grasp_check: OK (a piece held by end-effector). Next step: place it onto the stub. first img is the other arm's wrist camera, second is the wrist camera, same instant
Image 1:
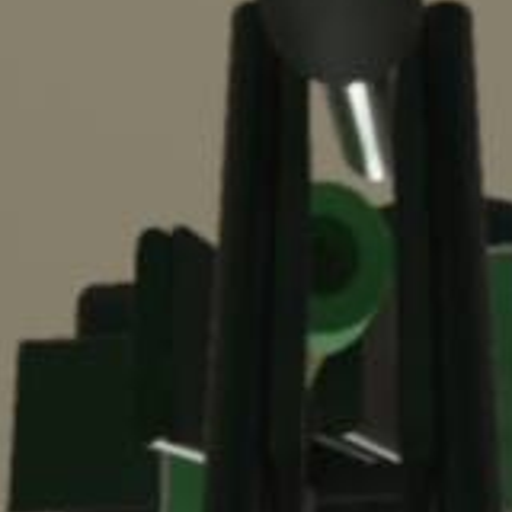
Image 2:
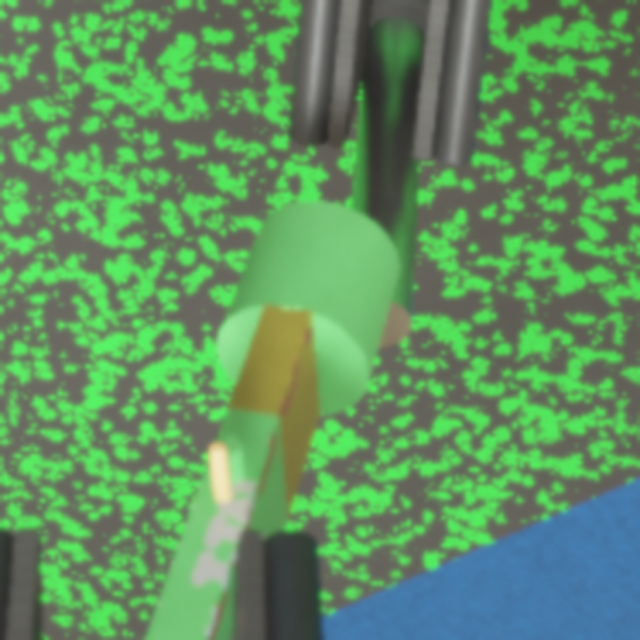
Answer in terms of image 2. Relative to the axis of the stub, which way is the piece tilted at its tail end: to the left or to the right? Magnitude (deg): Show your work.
Leading end at (327, 253)
30 mm back along its center line: (221, 577)
If it were straight, that would be at (294, 592)
The difference has a component of 74.2 px to the left
At about 15.81 px/mm, that's 74.2 / 15.81 = 4.7 mm
Its tail end leans asin(4.7 / 30) = 9° that way, so its leading end points to the right
Final answer: 9° left

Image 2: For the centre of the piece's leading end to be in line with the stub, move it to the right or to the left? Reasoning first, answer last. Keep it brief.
Leading end at (327, 253), stub at (376, 322)
Gap along the axis ≈ 1.0 mm
Pushed straight on, it lands at (328, 244)
Its miss has a component of 53.8 px to the left
Scale that way ≈ 13.12 px/mm
Offset = 53.8 / 13.12 = 4.1 mm
Final answer: right

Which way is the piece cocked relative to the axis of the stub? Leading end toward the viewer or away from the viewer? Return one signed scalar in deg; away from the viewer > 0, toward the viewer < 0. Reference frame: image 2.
0

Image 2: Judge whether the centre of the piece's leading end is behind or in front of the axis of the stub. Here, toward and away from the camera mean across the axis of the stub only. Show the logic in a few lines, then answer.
Image 2: leading end at (327, 253), stub at (376, 322)
Image 1: leading end at (321, 255), stub at (374, 142)
Let g be the gap along the axis, d the offset away from image 2's camera, and s the offset to the right in image 2
s ≈ -4.1 mm
In image 2 it looks -4.8 mm out along the axis: 0.73 g + 0.68 d + 0.01 s = -4.8
In image 1 it looks 7.0 mm out along the axis: 0.23 g - 0.95 d + 0.21 s = 7.0
Solving: g = 1.0 mm, d = -8.0 mm
Final answer: in front

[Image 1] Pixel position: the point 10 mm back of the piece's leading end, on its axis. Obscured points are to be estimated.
(311, 278)

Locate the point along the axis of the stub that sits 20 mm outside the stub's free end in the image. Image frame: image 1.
(386, 196)

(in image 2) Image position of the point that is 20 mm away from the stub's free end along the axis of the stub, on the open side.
(361, 534)

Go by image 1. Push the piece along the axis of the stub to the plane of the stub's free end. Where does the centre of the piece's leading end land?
(321, 252)

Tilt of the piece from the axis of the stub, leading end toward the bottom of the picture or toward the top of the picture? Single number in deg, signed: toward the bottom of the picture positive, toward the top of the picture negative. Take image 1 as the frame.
0
